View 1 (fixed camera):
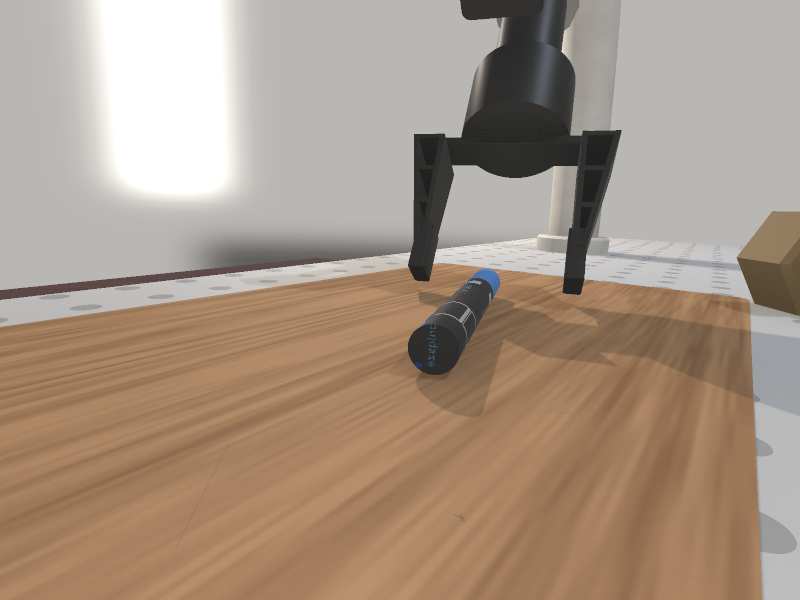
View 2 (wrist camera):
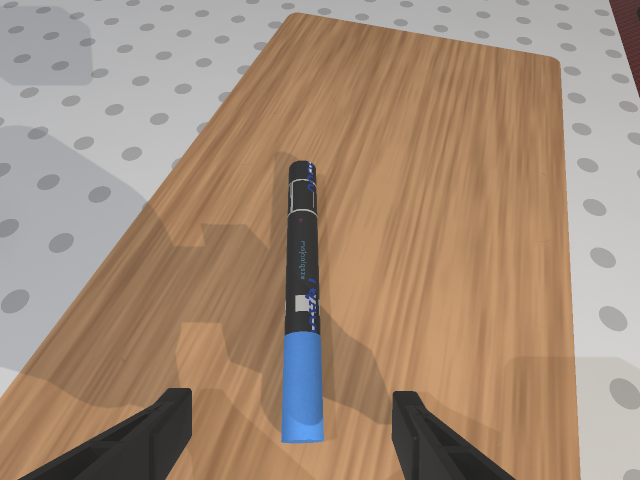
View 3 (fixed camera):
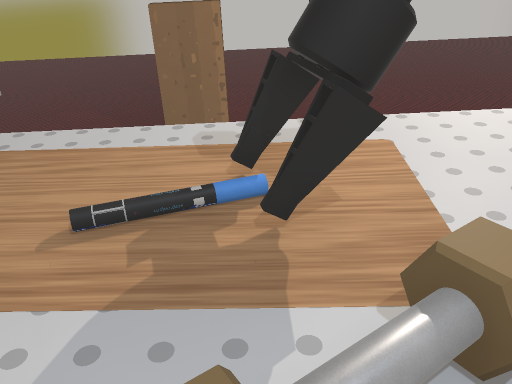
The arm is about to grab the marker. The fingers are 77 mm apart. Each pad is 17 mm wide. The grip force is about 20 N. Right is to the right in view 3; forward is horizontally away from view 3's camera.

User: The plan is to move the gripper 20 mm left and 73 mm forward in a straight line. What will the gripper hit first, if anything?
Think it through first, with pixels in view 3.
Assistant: Path of the gripper's tip: (255, 184) to (233, 148)
Height above the table: 11 mm to 11 mm
After 36 mm, a finger hits the marker at (263, 189).
Answer: The marker
